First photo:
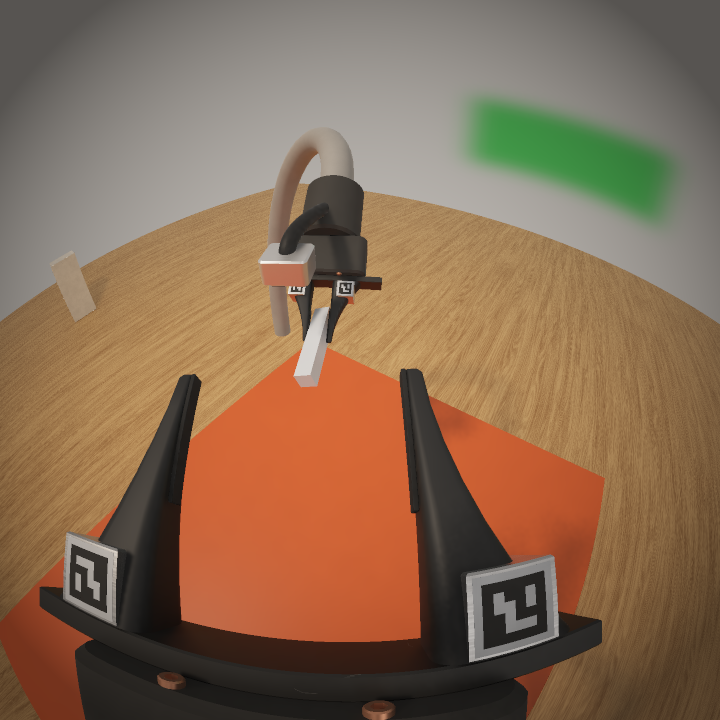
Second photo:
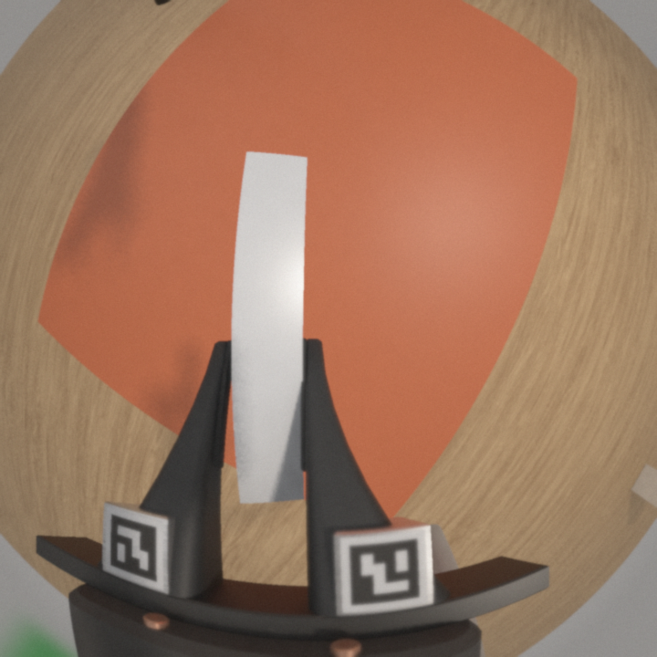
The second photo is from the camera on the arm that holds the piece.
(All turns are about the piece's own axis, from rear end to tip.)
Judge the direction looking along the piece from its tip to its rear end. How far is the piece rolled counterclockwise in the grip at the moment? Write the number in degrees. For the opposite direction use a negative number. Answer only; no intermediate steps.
16
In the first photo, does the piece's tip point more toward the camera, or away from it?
Toward
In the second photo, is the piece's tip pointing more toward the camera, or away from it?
Away
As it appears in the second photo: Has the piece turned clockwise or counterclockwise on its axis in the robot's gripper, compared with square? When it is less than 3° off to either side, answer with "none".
Clockwise
